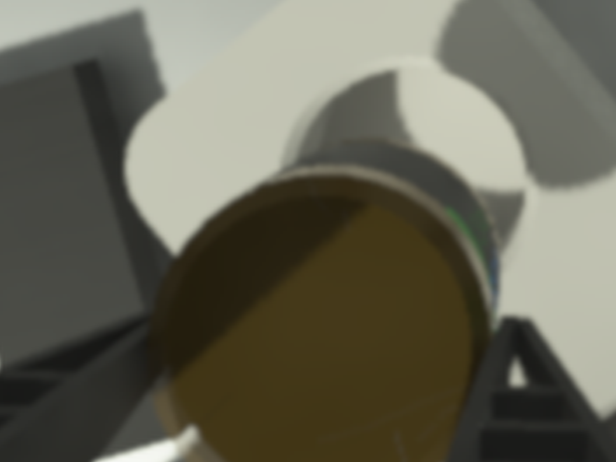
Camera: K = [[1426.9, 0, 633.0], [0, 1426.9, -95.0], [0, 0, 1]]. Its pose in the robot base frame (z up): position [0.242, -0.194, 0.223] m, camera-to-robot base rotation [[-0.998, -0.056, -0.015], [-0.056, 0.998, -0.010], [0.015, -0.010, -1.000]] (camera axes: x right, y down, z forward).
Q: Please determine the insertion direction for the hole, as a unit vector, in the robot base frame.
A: [0.00, 0.00, -1.00]
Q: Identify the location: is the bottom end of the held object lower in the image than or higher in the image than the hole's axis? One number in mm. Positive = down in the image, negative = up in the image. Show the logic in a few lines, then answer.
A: Leading end at [371, 268], hole at [408, 186]
Gap along the axis ≈ 26.4 mm
Pushed straight in, it lands at [401, 224]
Its miss has a component of 38.2 px down in the image
Scale that way ≈ 6.68 px/mm
Offset = 38.2 / 6.68 = 5.7 mm
So: 5.7
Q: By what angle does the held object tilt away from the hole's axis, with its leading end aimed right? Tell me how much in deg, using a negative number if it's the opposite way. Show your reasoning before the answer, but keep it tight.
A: Leading end at [371, 268]
30 mm back along its center line: [340, 314]
If it were straight, that would be at [325, 334]
The difference has a component of 14.8 px right
At about 9.07 px/mm, that's 14.8 / 9.07 = 1.6 mm
Its rear end leans asin(1.6 / 30) = 3° that way, so its leading end points left
So: -3
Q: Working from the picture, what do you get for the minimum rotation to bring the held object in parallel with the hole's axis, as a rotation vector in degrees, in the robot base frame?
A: [-4, 3, 0]
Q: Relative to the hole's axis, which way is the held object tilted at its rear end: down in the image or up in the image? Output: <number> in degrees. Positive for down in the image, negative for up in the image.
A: -4
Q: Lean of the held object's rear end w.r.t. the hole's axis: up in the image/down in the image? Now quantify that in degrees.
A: 4° up
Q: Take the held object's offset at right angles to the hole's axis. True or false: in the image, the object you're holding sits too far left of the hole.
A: True
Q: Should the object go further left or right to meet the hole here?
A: right
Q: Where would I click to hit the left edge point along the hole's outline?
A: [290, 187]
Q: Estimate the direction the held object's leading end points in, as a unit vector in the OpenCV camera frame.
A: [-0.07, 0.08, 0.99]
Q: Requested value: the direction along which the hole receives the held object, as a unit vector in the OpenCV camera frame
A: [-0.02, 0.01, 1.00]
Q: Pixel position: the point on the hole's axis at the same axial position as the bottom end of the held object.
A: [379, 224]
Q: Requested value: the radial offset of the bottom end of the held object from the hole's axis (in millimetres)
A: 5.8
